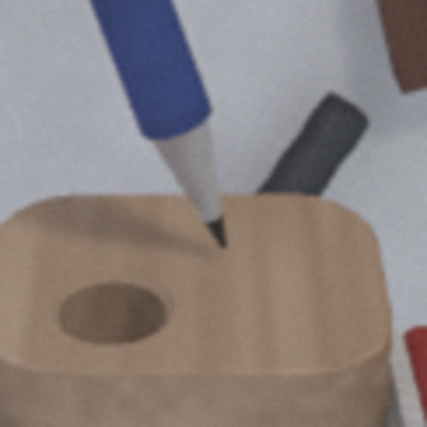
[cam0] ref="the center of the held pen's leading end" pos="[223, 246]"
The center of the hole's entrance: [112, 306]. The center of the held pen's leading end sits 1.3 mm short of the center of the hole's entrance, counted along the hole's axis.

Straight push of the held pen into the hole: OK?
No. Swing the held pen's tail end 18.8° right and 3.5° to the near side, pivoting on its leading end. Shift the held pen 10.2 mm left and 7.6 mm to the near side. Then guide it straight in.

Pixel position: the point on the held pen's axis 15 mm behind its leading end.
[171, 107]

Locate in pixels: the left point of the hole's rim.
[57, 306]

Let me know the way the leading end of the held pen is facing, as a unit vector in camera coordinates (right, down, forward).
[0.32, 0.90, 0.30]

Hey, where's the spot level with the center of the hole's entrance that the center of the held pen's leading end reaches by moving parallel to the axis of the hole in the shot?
[223, 257]
